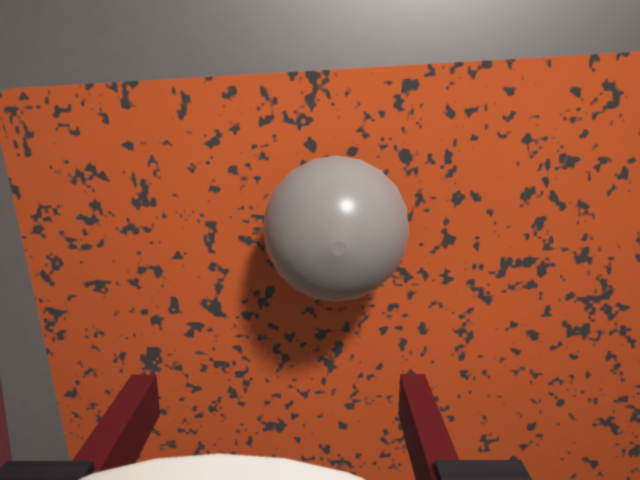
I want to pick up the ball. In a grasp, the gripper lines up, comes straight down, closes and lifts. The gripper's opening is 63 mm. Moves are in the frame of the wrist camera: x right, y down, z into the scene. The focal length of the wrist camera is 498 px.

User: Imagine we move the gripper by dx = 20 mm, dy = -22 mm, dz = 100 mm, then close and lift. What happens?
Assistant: A finger catches its edge, and pushes it aside.

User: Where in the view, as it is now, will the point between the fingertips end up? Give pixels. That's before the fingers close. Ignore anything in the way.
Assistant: [340, 279]

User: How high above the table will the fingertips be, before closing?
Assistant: 20 mm

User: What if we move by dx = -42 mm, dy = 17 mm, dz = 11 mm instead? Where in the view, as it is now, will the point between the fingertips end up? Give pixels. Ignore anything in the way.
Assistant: [134, 441]

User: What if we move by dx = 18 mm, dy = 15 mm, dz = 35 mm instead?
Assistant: [342, 406]

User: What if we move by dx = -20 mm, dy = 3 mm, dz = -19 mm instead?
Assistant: [183, 433]

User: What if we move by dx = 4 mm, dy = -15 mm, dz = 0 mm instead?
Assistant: [293, 337]

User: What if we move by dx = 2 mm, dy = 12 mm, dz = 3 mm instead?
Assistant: [288, 434]

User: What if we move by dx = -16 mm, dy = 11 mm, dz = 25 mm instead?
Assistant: [234, 401]

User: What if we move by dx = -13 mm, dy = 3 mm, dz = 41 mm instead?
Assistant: [250, 364]

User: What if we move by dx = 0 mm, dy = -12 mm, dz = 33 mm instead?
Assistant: [287, 326]
